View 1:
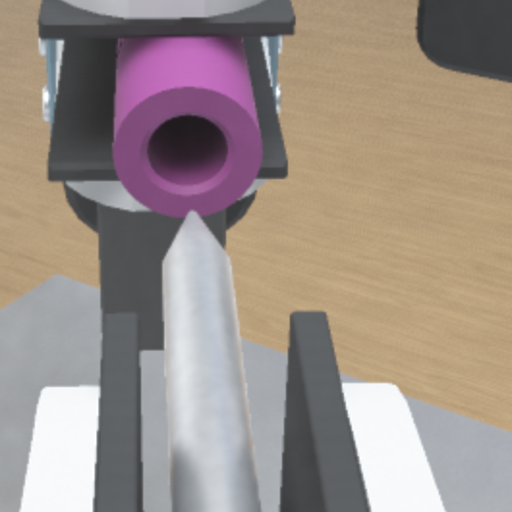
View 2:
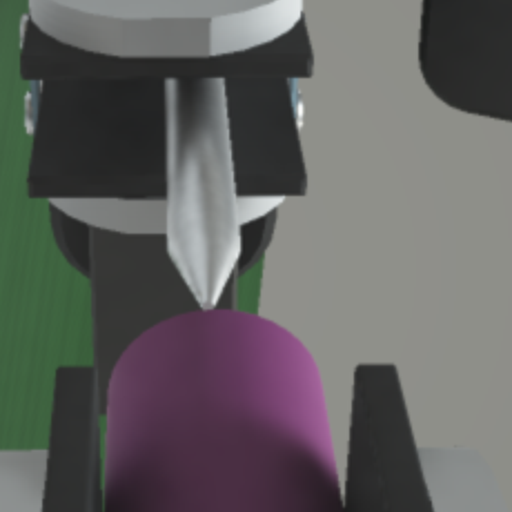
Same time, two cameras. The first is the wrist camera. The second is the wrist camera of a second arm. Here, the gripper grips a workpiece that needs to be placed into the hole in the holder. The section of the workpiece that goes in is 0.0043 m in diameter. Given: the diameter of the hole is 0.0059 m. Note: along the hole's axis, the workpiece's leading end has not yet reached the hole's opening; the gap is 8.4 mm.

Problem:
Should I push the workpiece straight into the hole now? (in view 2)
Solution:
Yes. It's lined up and straight, so push it straight in.
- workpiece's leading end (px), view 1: (192, 215)
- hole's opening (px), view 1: (187, 154)
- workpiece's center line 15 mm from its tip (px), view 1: (203, 353)
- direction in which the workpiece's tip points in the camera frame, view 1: [-0.01, -0.50, 0.86]
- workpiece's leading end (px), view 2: (207, 306)
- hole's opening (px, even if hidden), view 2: (215, 398)
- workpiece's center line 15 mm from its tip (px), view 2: (199, 176)
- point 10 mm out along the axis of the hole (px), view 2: (208, 290)
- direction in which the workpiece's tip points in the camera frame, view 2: [0.00, 0.53, -0.85]
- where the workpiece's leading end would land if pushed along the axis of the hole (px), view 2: (213, 398)
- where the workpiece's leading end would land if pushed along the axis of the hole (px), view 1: (188, 155)
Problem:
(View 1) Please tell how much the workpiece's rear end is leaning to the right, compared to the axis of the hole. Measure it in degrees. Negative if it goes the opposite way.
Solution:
0.3
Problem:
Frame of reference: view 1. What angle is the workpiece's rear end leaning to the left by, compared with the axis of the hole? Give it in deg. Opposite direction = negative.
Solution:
-0.3
